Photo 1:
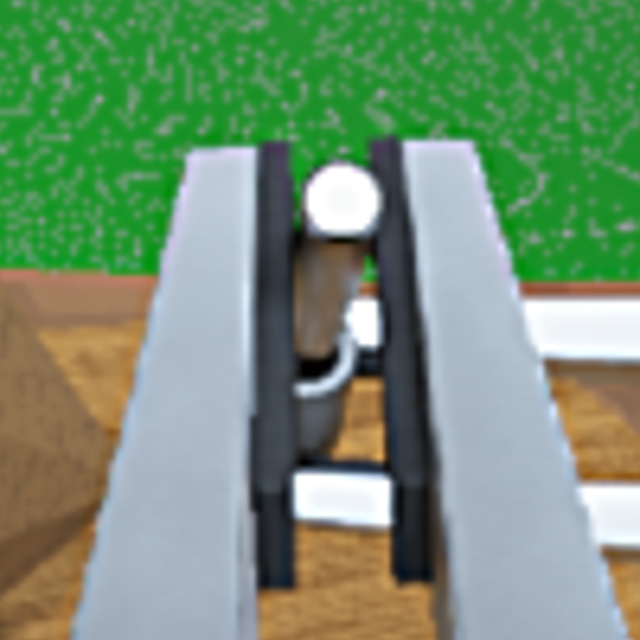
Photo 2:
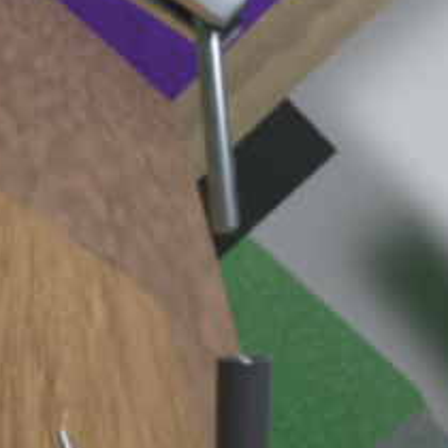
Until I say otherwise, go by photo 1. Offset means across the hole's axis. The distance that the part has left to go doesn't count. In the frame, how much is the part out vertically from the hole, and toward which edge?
3.3 mm, toward the bottom edge
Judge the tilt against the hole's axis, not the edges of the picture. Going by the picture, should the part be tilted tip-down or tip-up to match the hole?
tip-down
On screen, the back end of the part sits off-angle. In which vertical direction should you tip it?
Up
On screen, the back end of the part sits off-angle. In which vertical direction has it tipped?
Down
